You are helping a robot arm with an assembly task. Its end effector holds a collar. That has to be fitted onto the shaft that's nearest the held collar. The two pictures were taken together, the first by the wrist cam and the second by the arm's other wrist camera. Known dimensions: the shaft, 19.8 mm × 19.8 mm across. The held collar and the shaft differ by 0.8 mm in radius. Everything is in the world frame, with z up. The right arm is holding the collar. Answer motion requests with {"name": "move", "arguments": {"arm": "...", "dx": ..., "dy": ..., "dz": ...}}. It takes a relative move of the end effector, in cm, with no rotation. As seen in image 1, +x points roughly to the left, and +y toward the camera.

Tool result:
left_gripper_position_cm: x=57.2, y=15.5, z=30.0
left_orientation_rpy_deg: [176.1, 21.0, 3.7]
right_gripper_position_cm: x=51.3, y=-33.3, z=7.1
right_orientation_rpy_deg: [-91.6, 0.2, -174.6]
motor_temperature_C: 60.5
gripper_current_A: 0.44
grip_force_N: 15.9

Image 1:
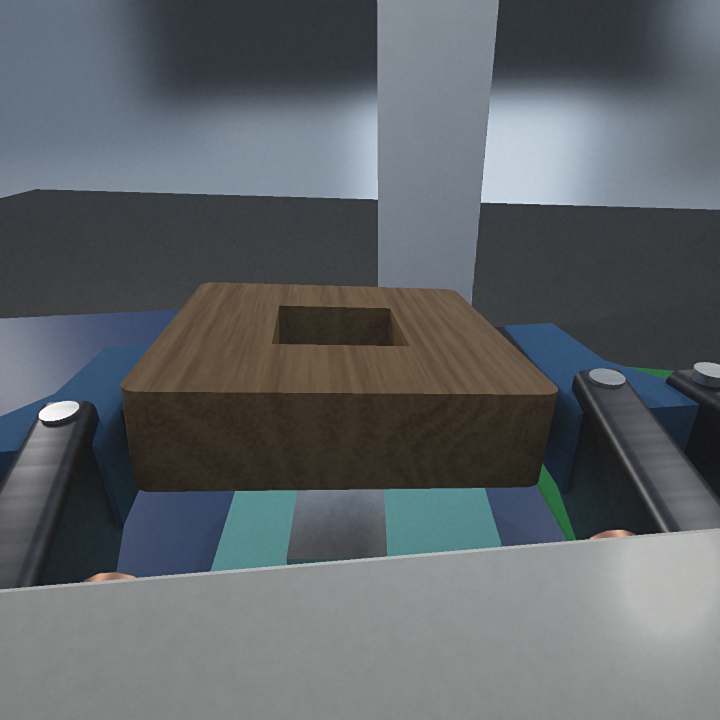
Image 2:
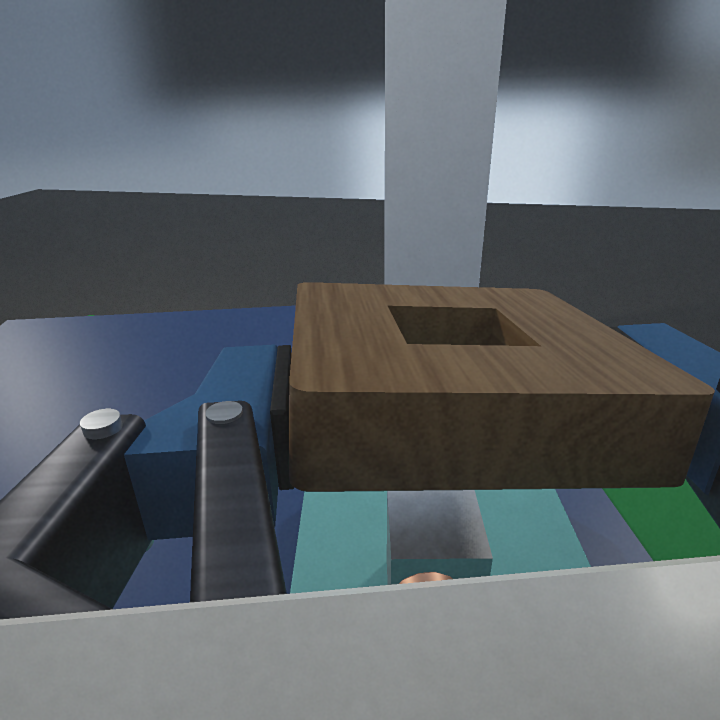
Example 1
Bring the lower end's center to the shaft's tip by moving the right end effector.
{"name": "move", "arguments": {"arm": "right", "dx": 0.1, "dy": 0.0, "dz": -3.1}}

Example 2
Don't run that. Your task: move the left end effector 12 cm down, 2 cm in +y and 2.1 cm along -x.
{"name": "move", "arguments": {"arm": "left", "dx": -2.1, "dy": 2.0, "dz": -12.0}}
